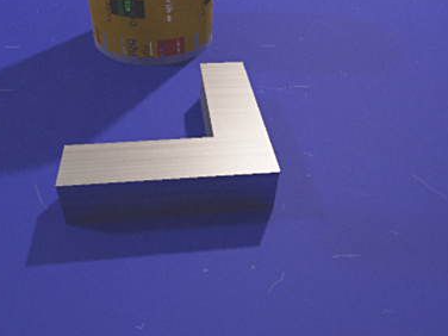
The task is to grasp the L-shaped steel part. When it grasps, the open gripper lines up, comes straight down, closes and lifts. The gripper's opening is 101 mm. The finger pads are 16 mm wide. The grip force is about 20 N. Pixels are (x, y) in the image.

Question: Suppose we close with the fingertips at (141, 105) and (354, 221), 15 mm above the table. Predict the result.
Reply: It's held firmly, and lifts cleanly.
